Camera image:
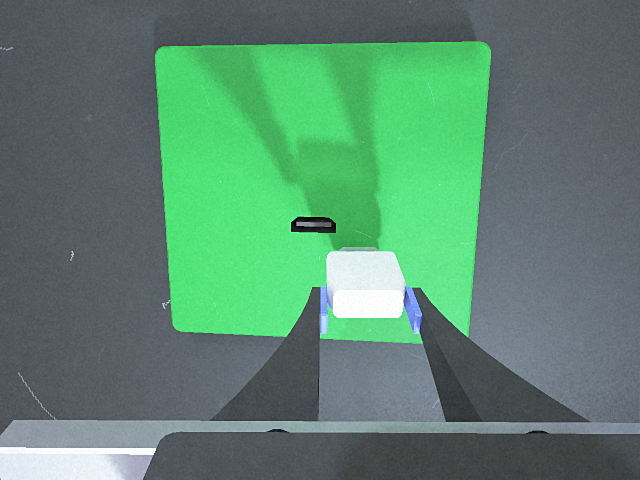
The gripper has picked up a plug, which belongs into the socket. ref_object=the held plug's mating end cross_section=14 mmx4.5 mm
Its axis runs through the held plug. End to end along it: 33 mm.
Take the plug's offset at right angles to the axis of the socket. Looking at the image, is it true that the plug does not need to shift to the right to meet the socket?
Yes
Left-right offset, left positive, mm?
-15 mm
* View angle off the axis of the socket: 12 degrees
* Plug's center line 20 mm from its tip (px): [363, 281]
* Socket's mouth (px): [313, 224]
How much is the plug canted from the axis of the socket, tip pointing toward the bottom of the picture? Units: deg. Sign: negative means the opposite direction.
-9
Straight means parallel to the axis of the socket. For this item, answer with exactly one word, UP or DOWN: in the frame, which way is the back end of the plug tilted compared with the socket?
DOWN
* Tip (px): [358, 253]
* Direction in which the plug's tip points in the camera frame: [0.01, -0.36, 0.93]
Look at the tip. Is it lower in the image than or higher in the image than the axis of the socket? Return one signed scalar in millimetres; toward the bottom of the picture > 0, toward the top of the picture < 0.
8
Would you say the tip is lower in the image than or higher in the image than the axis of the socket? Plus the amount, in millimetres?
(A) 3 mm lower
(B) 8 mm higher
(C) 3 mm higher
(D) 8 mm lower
D
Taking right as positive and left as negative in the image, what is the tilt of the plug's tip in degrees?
-5°
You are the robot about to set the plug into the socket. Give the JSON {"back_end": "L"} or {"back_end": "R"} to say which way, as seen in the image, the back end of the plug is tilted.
{"back_end": "R"}
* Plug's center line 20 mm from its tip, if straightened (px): [357, 270]
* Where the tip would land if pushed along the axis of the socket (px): [358, 251]
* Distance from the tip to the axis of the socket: 17 mm
